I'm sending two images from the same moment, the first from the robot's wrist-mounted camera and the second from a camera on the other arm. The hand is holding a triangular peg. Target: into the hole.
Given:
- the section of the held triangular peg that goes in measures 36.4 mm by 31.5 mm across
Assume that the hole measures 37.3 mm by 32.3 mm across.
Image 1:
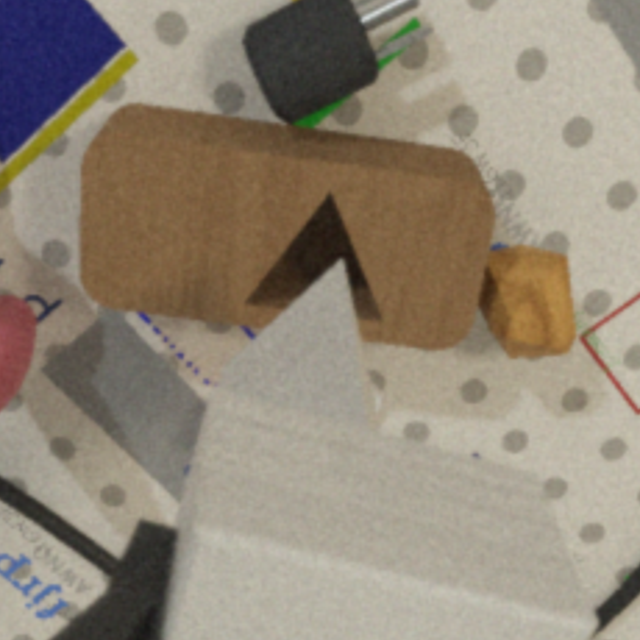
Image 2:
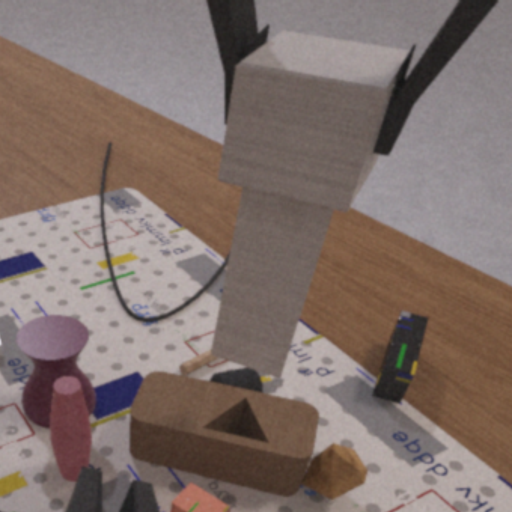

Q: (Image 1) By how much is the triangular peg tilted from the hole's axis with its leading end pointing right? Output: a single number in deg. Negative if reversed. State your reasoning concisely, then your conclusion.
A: Leading end at (313, 347)
50 mm back along its center line: (320, 450)
If it were straight, that would be at (311, 454)
The difference has a component of 8.7 px right
At about 5.44 px/mm, that's 8.7 / 5.44 = 1.6 mm
Its rear end leans asin(1.6 / 50) = 2° that way, so its leading end points left
Answer: -2

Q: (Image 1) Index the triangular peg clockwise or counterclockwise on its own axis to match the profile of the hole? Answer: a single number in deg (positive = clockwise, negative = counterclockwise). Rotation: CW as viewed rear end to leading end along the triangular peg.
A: -9

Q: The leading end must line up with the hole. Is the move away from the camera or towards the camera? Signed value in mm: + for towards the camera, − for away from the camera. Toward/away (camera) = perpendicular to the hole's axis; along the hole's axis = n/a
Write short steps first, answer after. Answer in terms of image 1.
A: Image 1: leading end at (313, 347), hole at (319, 274)
Image 2: leading end at (251, 354), hole at (238, 422)
Let g be the gap along the axis, d the offset away from image 1's camera, and s the offset to the right in image 1
s ≈ -1.1 mm
In image 1 it looks 15.8 mm out along the axis: 0.33 g + 0.94 d + 0.01 s = 15.8
In image 2 it looks 34.2 mm out along the axis: 0.72 g - 0.7 d + 0.06 s = 34.2
Solving: g = 47.7 mm, d = 0.1 mm
Answer: 0.1

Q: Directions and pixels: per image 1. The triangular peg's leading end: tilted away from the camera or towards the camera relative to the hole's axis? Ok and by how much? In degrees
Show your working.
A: If it were straight, the triangular peg would be seen about 23° from end-on
It's seen about 22° from end-on
Its rear end leans 23 - 22 = 1° towards the camera, so its leading end points away from the camera
Answer: 1 degree away

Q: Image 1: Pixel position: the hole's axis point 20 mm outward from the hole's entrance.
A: (319, 301)

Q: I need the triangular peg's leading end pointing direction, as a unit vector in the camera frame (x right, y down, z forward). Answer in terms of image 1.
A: [-0.04, -0.51, 0.86]

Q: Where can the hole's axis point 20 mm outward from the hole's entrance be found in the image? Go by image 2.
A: (244, 395)

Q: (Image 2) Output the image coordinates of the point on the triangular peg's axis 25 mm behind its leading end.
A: (262, 312)

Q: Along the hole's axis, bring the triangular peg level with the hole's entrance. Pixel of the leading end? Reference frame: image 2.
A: (236, 421)

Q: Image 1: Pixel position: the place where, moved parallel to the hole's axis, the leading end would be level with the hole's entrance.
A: (315, 274)

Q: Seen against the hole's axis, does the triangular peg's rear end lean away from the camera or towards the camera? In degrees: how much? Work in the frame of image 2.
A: 1 degree away

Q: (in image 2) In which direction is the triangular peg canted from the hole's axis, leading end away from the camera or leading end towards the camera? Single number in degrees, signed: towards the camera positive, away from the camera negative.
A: 1
